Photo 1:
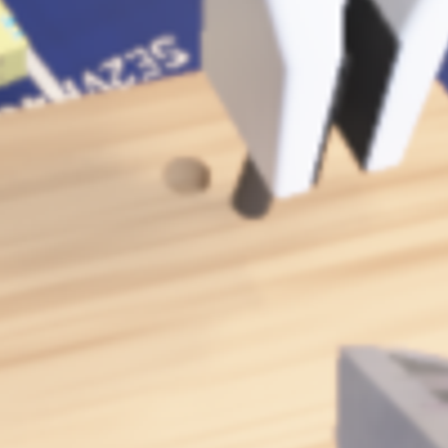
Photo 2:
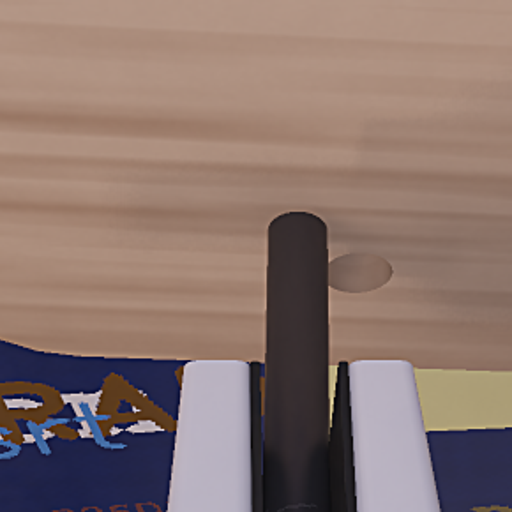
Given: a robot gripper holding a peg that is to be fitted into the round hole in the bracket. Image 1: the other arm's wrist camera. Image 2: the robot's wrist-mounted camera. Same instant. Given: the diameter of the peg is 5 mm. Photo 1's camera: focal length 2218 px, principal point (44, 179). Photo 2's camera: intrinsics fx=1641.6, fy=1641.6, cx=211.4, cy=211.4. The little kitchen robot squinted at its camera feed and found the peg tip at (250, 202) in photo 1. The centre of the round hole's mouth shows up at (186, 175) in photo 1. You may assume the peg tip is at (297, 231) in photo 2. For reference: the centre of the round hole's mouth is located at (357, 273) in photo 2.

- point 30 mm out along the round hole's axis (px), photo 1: (216, 10)
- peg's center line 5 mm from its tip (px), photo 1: (258, 179)
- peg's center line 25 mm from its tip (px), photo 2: (296, 489)
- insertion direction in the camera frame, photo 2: [0.00, -0.80, 0.60]
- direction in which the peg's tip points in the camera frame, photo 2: [0.04, -0.75, 0.66]
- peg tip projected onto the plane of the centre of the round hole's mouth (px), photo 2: (297, 227)
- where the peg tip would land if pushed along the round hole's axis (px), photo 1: (250, 204)
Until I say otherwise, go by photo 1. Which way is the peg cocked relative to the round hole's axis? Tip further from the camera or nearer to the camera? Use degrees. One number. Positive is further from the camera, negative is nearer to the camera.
3
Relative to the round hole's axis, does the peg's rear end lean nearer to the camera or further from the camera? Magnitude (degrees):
nearer, 3°
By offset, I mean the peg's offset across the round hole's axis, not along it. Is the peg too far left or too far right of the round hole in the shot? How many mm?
Right, 8.2 mm
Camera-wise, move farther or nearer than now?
Farther
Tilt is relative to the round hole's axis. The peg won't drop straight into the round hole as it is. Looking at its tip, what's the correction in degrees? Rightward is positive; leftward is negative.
+4°
